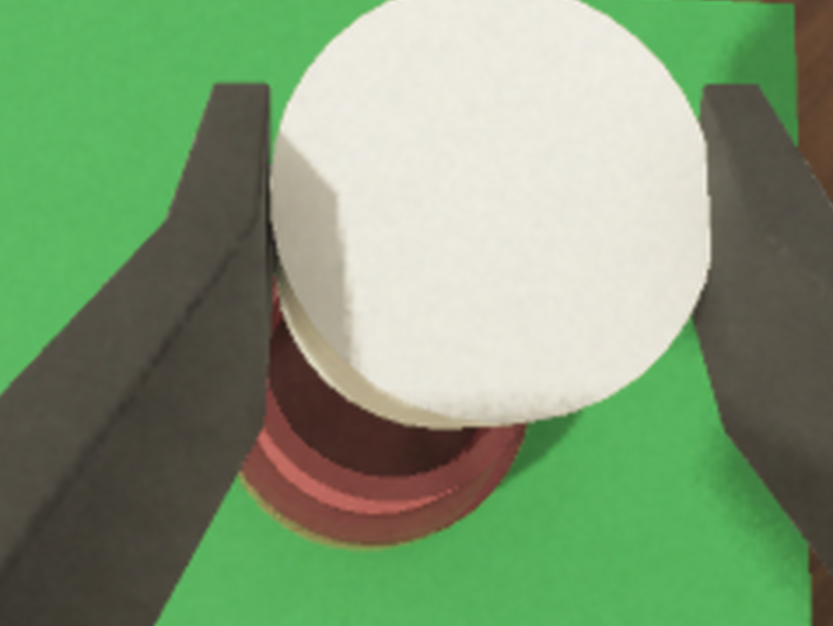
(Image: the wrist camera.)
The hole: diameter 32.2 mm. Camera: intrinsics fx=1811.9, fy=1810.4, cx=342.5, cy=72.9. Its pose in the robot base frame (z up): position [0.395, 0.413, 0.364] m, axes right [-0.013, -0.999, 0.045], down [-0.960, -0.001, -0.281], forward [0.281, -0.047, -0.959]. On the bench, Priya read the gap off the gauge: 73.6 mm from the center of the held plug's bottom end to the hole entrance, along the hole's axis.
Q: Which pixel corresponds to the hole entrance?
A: [390, 349]
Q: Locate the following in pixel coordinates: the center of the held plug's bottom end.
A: [437, 263]
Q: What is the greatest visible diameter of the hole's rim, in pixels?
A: 252 px
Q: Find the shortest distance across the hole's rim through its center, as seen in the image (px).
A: 247 px
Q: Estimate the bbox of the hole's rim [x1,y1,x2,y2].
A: [265, 227, 514, 476]
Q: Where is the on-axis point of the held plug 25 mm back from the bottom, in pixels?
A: [486, 205]
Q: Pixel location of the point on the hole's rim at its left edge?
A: [265, 348]
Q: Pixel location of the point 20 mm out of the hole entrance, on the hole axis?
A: [402, 326]
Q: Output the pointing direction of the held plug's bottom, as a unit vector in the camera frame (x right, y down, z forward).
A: [-0.10, 0.28, 0.96]
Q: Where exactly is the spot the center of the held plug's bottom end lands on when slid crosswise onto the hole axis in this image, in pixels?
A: [448, 238]
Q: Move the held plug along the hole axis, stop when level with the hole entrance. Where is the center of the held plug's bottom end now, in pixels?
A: [382, 366]
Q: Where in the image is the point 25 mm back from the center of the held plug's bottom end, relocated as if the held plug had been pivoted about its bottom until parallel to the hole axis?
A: [469, 203]
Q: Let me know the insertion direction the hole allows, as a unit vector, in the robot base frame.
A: [0.00, 0.00, -1.00]
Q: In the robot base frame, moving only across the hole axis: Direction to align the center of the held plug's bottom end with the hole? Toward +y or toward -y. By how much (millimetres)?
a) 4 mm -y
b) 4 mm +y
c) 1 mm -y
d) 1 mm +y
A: c
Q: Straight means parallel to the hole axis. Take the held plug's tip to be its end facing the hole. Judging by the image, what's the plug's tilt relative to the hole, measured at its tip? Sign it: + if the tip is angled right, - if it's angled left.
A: -3.0°
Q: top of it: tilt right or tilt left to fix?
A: left
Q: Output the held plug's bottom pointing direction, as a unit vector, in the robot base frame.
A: [0.00, 0.05, -1.00]
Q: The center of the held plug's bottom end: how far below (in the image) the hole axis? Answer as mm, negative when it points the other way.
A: 2
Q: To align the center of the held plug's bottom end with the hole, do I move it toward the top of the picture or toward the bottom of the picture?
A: up
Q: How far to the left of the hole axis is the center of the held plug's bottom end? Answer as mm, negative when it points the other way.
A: 1
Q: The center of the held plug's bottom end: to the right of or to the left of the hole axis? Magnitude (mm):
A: left, 1 mm
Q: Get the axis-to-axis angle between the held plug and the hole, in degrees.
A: 3.0°
